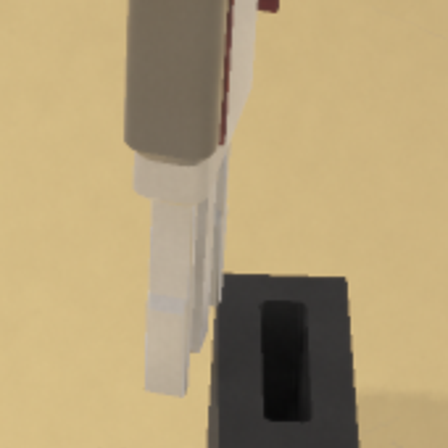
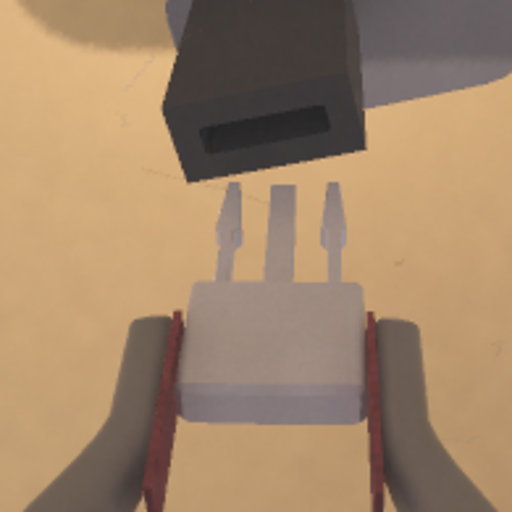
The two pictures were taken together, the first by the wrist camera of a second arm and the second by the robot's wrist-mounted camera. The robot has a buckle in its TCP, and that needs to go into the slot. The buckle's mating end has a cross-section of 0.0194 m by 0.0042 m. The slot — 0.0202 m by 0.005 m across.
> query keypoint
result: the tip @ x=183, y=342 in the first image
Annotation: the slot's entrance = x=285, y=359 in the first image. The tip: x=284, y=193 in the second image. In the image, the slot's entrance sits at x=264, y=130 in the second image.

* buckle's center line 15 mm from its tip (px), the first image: x=189, y=224
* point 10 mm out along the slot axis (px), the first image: x=291, y=283
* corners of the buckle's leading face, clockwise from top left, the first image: x=183, y=289, x=221, y=296, x=184, y=398, x=143, y=390
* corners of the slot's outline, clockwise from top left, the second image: x=197, y=128, x=324, y=103, x=331, y=131, x=206, y=155
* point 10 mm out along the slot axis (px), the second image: x=260, y=165
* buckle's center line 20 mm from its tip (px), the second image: x=279, y=274
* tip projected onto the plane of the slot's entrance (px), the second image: x=284, y=185
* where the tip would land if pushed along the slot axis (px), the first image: x=182, y=359
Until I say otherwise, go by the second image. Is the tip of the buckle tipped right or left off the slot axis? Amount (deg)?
0°
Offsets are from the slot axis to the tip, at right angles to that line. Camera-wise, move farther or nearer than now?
Nearer
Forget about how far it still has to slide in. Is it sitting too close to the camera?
No
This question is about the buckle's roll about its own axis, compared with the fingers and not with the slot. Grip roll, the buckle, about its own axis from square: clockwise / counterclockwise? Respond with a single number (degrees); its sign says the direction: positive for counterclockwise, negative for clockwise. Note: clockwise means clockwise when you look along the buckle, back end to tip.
0
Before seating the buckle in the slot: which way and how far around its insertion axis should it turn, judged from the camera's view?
counterclockwise 13°
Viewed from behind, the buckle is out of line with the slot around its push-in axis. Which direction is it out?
Clockwise
